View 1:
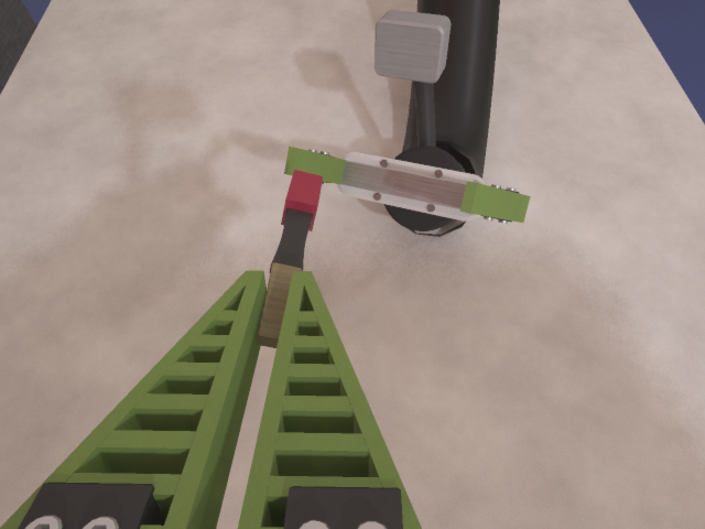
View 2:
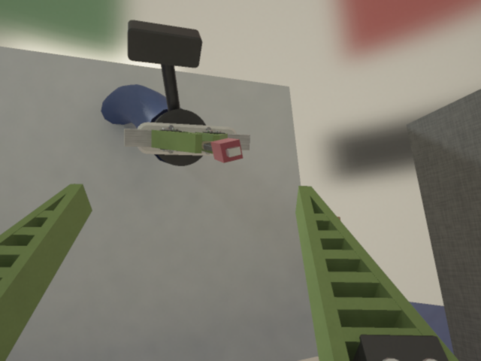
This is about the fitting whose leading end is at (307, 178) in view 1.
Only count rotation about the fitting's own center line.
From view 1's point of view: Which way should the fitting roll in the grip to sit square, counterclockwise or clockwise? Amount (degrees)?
14.5° counterclockwise
